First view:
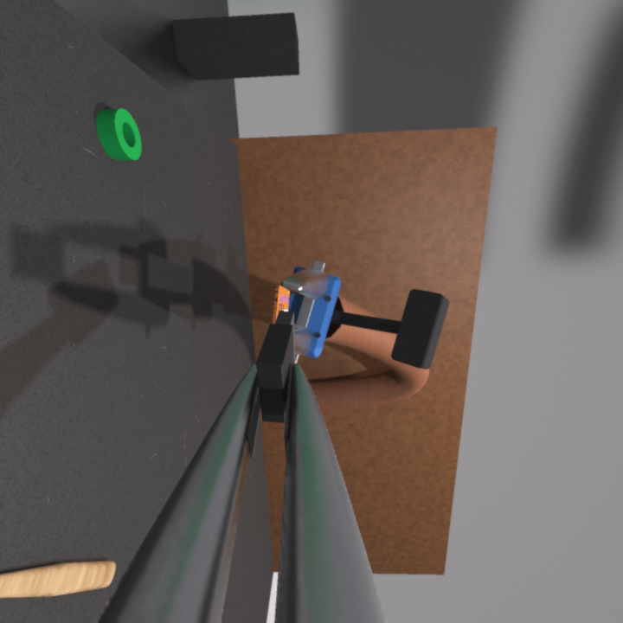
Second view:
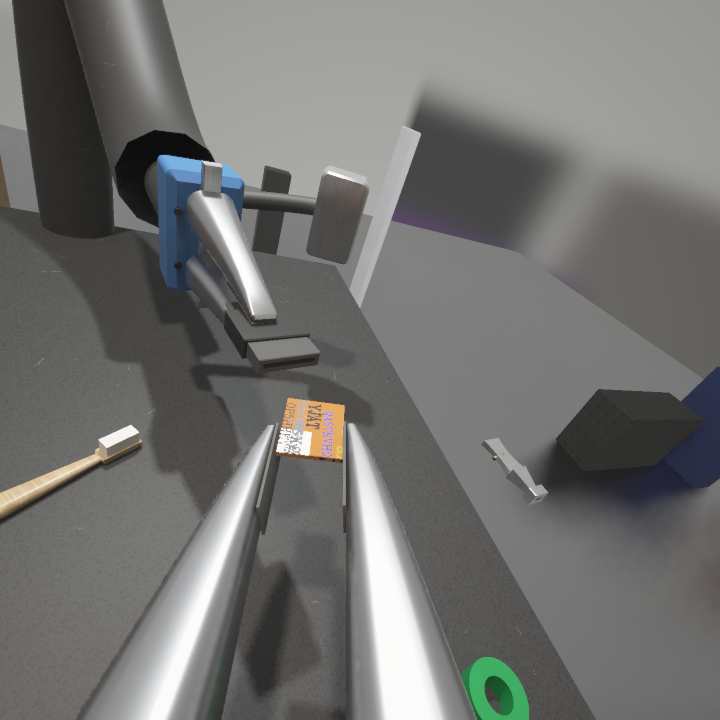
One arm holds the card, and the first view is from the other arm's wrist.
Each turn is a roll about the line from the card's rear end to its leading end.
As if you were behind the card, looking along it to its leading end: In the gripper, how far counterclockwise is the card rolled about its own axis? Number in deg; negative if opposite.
-10.4

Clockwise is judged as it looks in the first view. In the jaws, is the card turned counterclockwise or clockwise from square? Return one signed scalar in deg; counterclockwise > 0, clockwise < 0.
10.4

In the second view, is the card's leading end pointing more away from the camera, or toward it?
away

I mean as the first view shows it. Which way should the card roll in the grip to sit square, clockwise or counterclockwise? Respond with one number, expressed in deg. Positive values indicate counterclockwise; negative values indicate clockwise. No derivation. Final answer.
-10.4

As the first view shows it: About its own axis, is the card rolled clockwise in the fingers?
no
